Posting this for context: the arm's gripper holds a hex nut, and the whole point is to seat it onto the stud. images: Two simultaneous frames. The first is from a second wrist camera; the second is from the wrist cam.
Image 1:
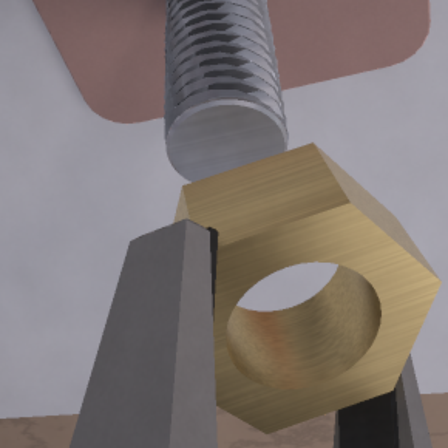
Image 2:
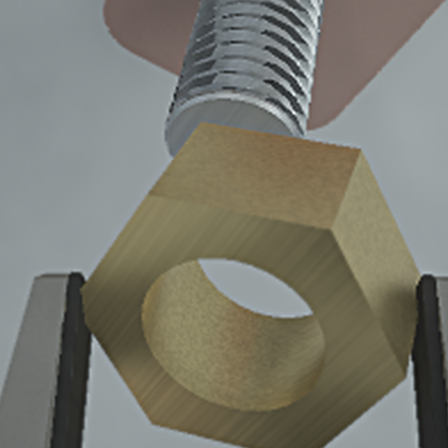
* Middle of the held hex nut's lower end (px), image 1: [276, 255]
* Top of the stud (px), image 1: [227, 149]
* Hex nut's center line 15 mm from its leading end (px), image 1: [296, 307]
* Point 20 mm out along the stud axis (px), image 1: [233, 229]
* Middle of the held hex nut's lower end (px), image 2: [271, 250]
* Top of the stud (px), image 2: [232, 148]
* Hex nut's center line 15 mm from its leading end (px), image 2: [243, 312]
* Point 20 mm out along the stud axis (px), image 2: [212, 242]
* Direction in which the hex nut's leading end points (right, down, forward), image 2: [0.29, -0.51, 0.81]
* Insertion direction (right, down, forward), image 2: [0.15, -0.75, 0.65]
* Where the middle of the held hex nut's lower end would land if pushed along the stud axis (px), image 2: [287, 147]
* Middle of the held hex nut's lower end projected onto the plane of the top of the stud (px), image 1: [265, 169]

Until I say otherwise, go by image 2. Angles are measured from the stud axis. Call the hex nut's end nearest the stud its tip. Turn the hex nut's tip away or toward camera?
toward

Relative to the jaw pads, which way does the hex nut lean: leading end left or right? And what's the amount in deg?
15° right

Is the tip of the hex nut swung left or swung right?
It's swung right.

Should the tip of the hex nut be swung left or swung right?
It should be swung left.

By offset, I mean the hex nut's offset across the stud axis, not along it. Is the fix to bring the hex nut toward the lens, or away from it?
Away from the lens, 3 mm.
